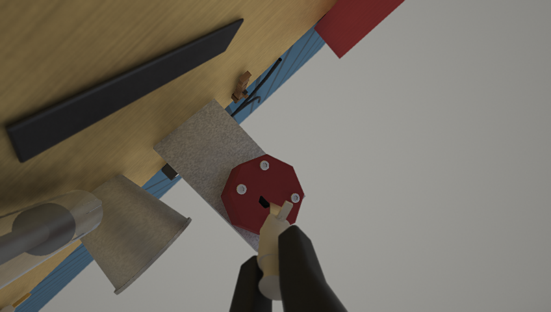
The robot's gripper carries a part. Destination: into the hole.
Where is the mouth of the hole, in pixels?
(263, 202)
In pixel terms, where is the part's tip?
(275, 207)
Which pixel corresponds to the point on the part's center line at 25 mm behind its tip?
(275, 233)
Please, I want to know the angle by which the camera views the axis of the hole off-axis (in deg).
20°
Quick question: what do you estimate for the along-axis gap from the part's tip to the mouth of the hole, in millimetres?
29 mm
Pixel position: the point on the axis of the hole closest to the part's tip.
(283, 200)
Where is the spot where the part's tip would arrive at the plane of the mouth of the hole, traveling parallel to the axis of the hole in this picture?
(257, 209)
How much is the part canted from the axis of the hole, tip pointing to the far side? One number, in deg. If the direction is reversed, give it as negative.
25
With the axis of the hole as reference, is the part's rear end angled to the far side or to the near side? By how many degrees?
near side, 25°
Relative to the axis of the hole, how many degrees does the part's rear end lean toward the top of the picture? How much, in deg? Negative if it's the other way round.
-24
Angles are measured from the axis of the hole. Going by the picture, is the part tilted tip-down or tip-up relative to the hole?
tip-up
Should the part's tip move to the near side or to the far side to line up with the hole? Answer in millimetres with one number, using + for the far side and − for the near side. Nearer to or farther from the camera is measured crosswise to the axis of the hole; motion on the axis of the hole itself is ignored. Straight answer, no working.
5
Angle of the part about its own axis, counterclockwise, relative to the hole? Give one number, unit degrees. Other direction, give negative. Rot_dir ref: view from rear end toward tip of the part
22
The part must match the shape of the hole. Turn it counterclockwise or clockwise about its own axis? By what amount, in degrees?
clockwise, 22°
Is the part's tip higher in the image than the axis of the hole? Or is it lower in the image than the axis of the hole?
lower
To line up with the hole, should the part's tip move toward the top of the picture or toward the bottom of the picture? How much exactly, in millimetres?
up, 3 mm
